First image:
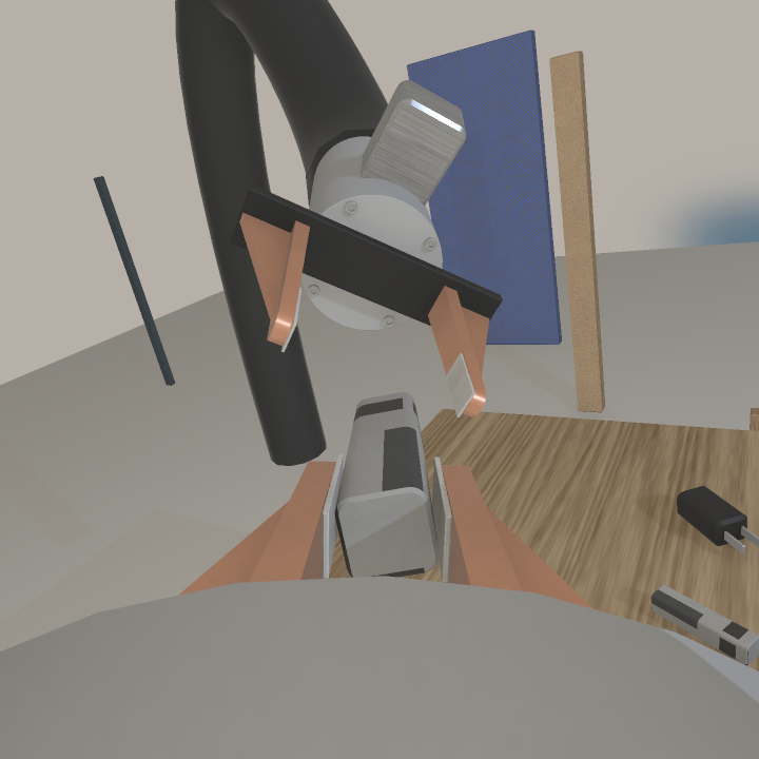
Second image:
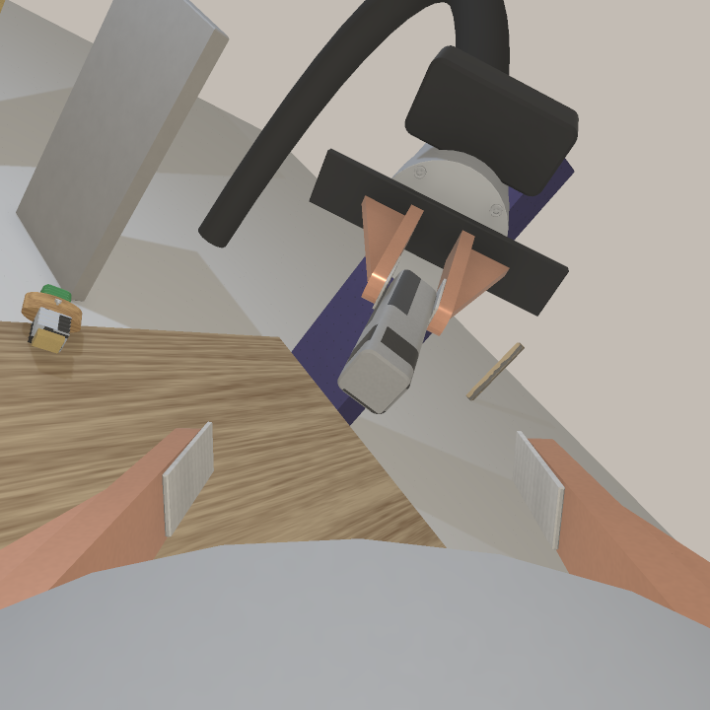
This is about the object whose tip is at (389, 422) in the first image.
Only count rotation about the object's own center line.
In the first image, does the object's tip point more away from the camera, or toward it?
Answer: away

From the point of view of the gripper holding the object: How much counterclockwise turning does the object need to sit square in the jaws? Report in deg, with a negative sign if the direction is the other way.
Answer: -12

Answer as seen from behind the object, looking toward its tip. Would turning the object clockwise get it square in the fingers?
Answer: yes
